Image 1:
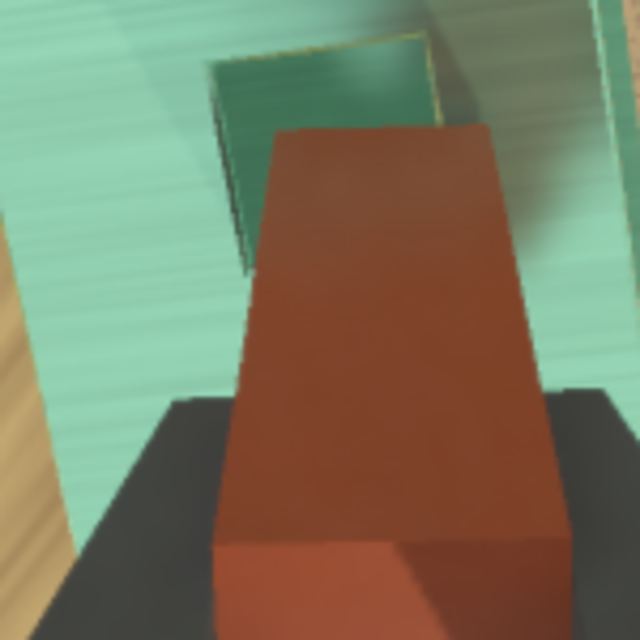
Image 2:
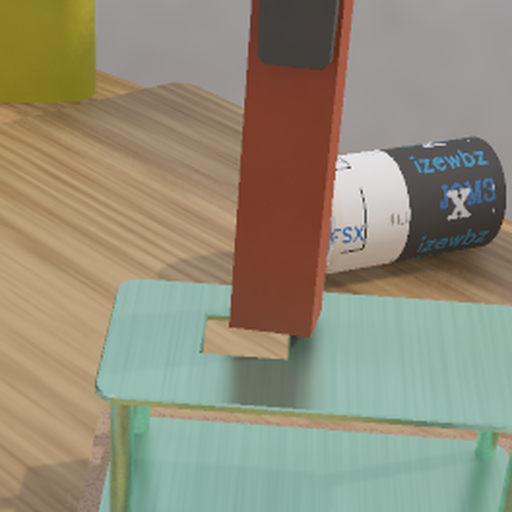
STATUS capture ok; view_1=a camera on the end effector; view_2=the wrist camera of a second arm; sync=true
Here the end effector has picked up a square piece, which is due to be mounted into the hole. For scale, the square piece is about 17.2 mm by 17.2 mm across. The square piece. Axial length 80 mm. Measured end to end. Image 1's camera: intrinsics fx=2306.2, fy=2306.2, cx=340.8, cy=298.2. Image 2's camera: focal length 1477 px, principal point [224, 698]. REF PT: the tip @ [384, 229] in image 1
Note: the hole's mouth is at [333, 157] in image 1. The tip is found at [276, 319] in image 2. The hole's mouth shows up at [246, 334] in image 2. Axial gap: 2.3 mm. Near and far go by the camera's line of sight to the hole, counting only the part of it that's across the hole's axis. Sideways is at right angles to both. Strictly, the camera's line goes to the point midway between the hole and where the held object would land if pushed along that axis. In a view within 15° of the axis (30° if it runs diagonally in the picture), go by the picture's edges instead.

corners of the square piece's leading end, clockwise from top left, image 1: [275, 129], [488, 124], [490, 325], [283, 330]
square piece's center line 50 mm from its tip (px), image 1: [390, 465]
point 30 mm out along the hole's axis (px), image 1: [271, 274]
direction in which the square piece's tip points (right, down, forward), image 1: [0.01, -0.32, 0.95]
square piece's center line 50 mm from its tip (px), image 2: [297, 68]
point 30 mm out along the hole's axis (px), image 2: [256, 197]
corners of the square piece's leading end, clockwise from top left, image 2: [243, 301], [321, 311], [310, 337], [228, 327]
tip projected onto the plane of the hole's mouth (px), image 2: [275, 329]
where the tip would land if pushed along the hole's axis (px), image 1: [387, 220]

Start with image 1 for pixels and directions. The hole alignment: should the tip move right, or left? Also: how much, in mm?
left, 6.3 mm

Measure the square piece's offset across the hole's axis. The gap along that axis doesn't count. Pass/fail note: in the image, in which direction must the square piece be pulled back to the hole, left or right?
Left

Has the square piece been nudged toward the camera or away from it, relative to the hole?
Away from it

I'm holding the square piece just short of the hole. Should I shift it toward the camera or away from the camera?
I should shift it toward the camera.

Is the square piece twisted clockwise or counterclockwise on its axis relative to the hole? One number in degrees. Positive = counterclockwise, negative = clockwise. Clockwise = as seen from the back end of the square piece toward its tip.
-8

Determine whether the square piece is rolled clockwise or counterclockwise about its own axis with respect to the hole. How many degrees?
clockwise, 8 deg

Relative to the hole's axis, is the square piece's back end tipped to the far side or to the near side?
near side
